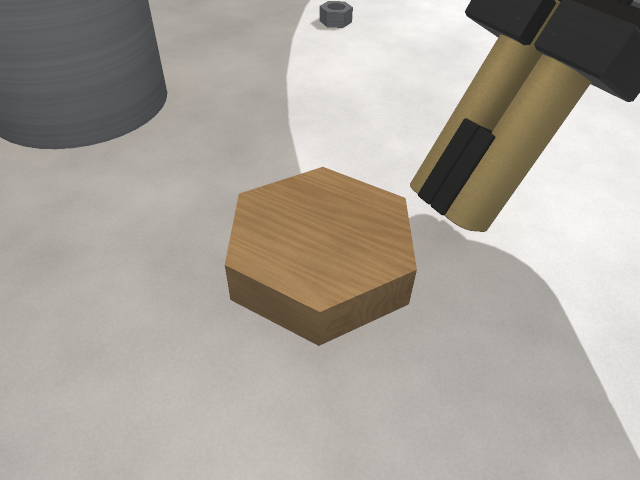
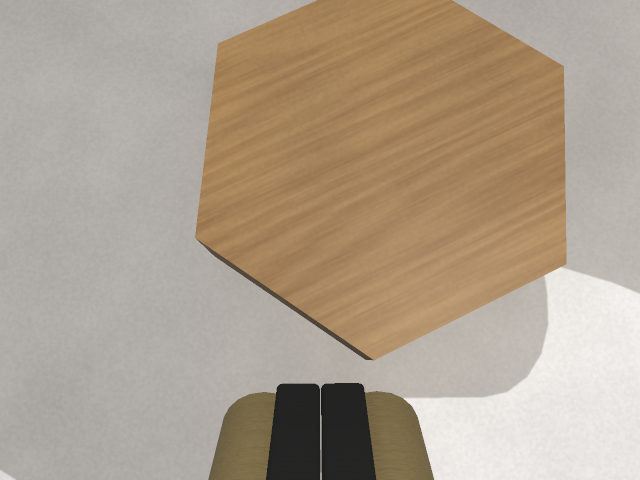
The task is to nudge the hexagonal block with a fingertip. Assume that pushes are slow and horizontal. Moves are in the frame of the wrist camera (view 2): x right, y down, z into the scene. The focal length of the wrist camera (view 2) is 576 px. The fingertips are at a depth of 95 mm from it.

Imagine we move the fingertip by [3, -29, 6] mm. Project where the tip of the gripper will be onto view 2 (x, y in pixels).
[340, 273]

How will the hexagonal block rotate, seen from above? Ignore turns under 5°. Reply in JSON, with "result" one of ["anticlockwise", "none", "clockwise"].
{"result": "none"}

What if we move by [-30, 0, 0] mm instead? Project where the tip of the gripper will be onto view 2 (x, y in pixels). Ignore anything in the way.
[139, 449]

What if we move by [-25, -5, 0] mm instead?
[170, 417]

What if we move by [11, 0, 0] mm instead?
[386, 449]
